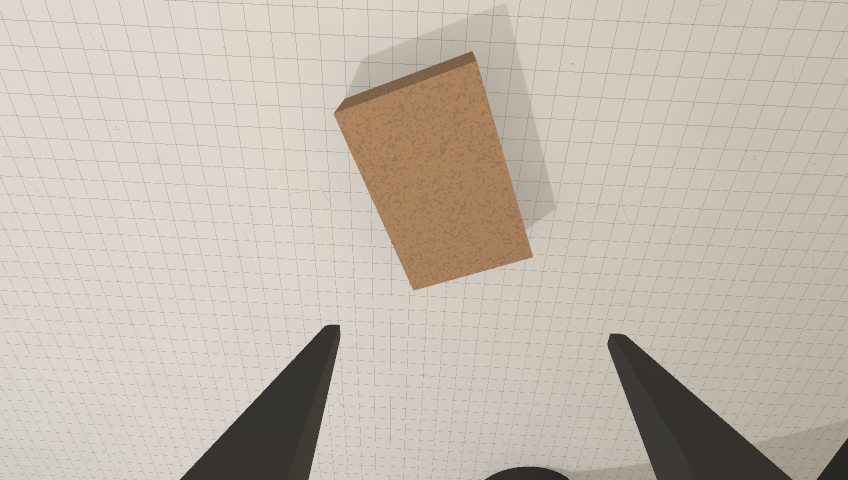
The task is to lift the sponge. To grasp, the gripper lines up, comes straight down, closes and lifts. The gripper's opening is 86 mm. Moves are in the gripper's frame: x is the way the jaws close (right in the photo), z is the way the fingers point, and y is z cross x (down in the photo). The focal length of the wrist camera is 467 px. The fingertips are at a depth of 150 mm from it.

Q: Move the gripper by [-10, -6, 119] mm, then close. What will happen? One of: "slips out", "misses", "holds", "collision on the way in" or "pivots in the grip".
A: holds
